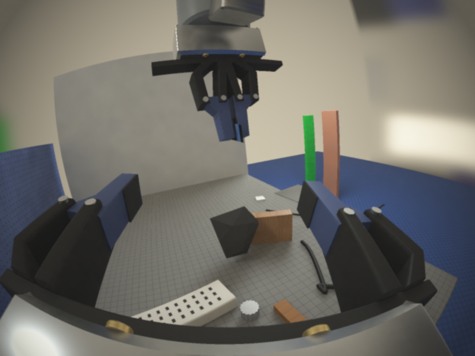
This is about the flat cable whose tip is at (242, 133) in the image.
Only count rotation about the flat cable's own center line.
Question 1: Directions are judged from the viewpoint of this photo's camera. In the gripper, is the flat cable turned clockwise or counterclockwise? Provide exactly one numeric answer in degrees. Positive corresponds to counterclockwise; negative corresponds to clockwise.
4

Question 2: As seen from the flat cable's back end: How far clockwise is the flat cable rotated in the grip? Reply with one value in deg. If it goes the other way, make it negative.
4
